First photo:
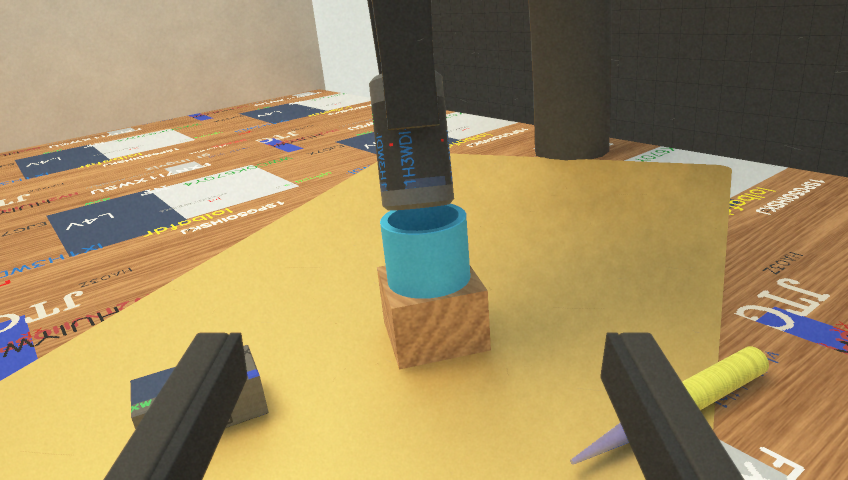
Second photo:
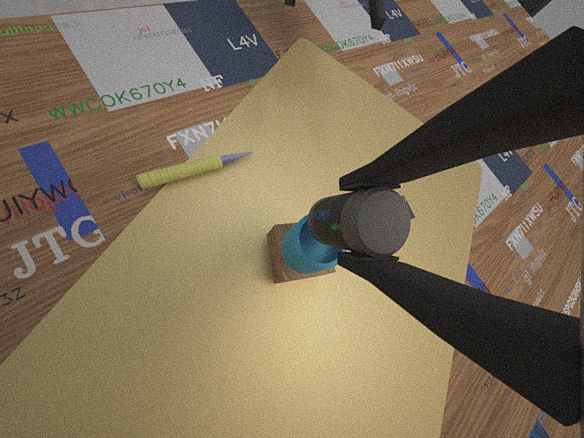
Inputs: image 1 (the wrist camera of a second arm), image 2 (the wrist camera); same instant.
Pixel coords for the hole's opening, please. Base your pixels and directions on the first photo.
(423, 216)
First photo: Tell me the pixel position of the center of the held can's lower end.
(418, 207)
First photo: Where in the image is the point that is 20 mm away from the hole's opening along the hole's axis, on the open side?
(418, 173)
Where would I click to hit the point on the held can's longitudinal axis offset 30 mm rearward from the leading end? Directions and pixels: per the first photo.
(411, 135)
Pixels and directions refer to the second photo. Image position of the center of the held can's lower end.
(328, 221)
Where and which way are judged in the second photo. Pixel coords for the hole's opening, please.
(322, 239)
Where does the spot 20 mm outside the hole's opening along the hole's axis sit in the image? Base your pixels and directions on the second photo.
(336, 231)
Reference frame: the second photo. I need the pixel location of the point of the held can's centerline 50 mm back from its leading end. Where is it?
(377, 222)
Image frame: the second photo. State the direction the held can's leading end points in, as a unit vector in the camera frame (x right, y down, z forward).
[-0.29, -0.01, 0.96]
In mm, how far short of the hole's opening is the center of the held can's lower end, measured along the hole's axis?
8 mm
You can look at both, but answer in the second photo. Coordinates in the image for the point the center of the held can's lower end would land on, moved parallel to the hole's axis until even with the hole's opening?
(323, 224)
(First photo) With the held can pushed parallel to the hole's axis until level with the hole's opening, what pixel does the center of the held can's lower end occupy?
(420, 225)
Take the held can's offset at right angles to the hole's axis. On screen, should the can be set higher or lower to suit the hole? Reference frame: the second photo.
lower
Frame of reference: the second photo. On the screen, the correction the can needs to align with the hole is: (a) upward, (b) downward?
(b) downward
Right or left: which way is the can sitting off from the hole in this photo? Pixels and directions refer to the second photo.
right
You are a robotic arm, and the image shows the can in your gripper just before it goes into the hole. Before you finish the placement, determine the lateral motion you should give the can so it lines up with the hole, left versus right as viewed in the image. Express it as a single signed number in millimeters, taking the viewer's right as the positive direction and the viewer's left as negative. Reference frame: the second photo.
-1 mm
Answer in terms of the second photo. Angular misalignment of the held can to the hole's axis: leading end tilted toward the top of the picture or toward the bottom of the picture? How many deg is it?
Up, 18°
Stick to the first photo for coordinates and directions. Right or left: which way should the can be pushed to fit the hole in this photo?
It should be pushed to the right.
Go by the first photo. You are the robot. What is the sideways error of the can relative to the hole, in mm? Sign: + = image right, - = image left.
-1 mm
